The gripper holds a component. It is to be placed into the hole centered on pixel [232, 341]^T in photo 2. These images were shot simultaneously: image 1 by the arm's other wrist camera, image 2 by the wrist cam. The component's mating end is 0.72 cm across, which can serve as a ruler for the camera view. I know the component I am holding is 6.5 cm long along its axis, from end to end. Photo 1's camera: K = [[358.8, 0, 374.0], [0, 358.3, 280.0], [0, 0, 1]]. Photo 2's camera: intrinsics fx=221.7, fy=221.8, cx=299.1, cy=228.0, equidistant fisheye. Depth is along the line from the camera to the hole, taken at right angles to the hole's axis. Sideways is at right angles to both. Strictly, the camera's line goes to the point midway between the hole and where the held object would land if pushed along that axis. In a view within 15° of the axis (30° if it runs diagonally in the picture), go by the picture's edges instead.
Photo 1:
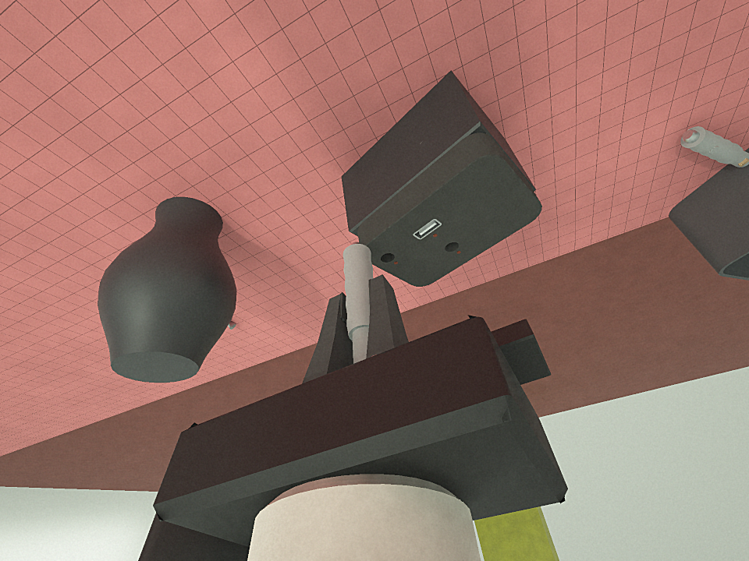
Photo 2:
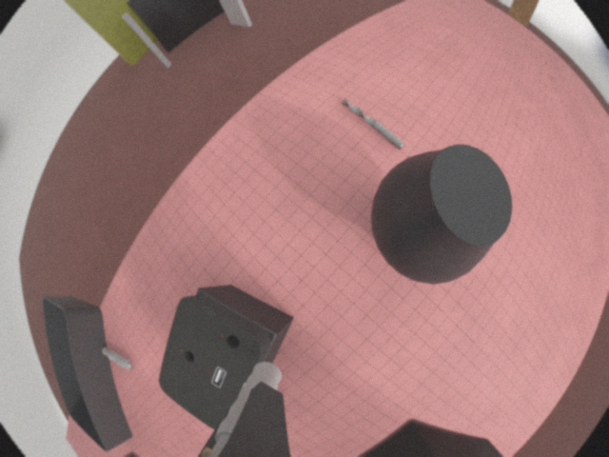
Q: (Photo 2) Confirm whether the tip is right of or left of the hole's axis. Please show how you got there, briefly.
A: Tip at (270, 367), hole at (232, 341)
Gap along the axis ≈ 4.4 mm
Pushed straight in, it lands at (272, 364)
Its miss has a component of 43.2 px right
Scale that way ≈ 1.99 px/mm
Offset = 43.2 / 1.99 = 21.7 mm
Answer: Right
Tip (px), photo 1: (356, 246)
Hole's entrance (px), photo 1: (387, 257)
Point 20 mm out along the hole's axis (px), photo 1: (394, 289)
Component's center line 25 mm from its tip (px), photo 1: (359, 285)
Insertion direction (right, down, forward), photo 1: [-0.14, -0.80, 0.58]
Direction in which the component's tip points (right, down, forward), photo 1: [-0.10, -0.72, 0.69]
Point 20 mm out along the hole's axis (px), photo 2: (212, 353)
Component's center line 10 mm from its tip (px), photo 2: (265, 378)
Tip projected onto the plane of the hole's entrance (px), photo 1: (355, 239)
